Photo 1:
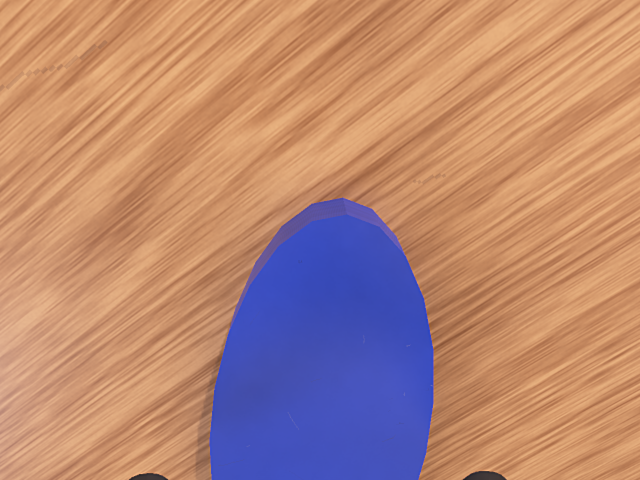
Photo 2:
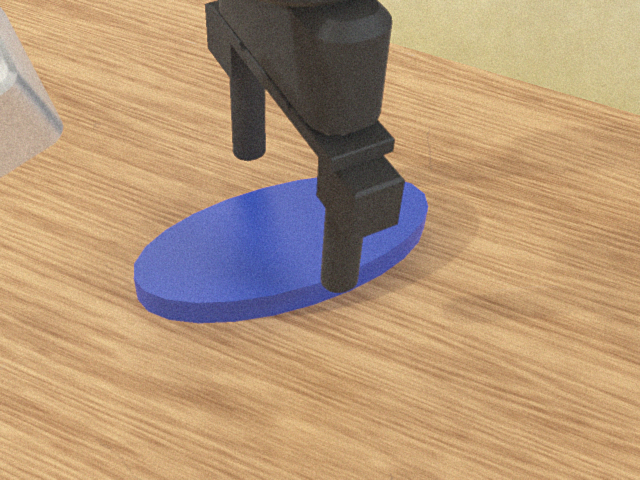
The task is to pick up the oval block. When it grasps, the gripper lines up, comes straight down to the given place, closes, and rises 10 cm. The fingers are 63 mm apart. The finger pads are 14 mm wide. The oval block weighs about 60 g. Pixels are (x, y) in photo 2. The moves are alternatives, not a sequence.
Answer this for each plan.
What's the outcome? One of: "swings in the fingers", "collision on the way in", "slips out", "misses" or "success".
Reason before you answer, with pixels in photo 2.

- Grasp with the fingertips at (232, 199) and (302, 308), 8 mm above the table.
Way in: clear.
The fingers overlap it by 5 mm from their tips.
Width at the pads: 53 mm
Once gripped, the pads press on it head-on.
Weight: about 60 g
Center of mass: (287, 244), 10 mm horizontally from the middle of where it's gripped
The pads can hold that.
Answer: success

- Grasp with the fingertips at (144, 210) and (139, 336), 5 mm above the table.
Way in: clear.
The fingers overlap it by 7 mm from their tips.
They meet a corner or a slope.
That's too steep for friction to hold.
Answer: slips out

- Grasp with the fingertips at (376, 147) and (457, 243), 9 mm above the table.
Way in: clear.
The fingers overlap it by 3 mm from their tips.
They meet a corner or a slope.
That's too steep for friction to hold.
Answer: slips out

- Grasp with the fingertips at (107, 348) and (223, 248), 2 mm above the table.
Way in: a finger hits the oval block at (226, 228).
Answer: collision on the way in

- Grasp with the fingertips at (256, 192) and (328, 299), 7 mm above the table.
Way in: clear.
The fingers overlap it by 5 mm from their tips.
Width at the pads: 54 mm
Once gripped, the pads press on it head-on.
Weight: about 60 g
Center of mass: (287, 244), 2 mm horizontally from the middle of where it's gripped
The pads can hold that.
Answer: success
